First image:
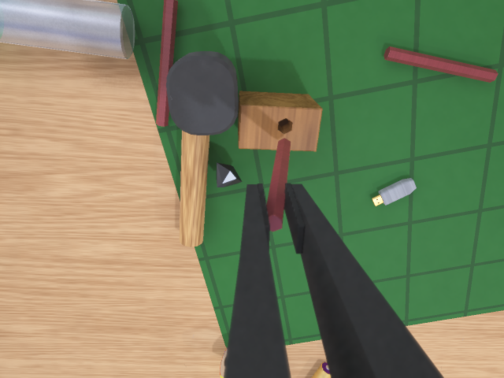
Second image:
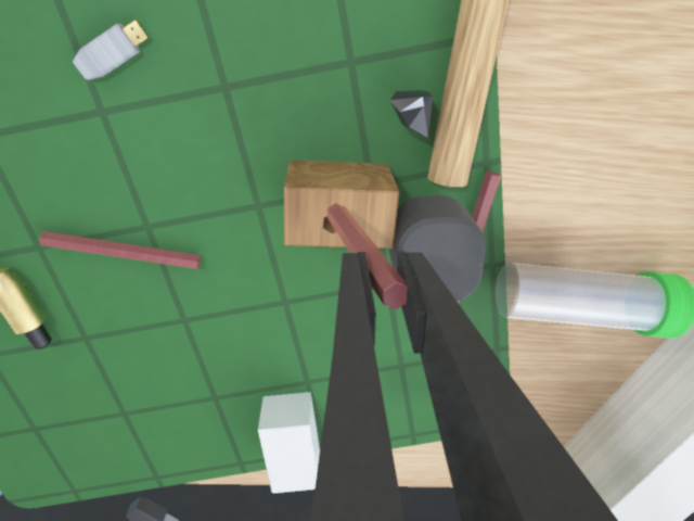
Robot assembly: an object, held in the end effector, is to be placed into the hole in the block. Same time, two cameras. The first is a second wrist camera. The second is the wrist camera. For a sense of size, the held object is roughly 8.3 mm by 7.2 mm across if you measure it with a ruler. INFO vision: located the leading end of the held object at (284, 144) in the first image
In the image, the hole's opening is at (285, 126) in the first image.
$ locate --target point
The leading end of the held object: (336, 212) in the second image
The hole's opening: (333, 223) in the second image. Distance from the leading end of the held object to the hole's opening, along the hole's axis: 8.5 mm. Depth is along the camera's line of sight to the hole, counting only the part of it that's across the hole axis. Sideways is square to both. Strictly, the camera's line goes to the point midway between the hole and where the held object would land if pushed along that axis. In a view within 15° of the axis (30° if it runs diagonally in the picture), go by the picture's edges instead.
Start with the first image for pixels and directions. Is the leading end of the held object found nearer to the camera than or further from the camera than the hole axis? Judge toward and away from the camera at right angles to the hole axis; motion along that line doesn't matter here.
further
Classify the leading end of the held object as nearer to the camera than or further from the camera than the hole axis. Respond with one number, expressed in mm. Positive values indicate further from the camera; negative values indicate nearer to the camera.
+7.0
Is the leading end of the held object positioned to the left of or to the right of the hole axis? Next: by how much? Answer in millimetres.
left, 4.6 mm
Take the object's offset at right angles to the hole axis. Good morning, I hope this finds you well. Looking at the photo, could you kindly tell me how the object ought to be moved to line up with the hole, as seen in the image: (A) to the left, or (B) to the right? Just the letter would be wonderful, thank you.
B
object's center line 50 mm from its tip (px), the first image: (278, 187)
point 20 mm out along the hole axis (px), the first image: (290, 136)
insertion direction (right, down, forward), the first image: [-0.04, -0.45, 0.89]
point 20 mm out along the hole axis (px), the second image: (333, 243)
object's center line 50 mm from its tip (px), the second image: (368, 257)
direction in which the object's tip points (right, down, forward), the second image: [-0.22, -0.37, 0.90]
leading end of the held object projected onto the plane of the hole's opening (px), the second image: (335, 205)
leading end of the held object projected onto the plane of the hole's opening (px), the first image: (282, 139)
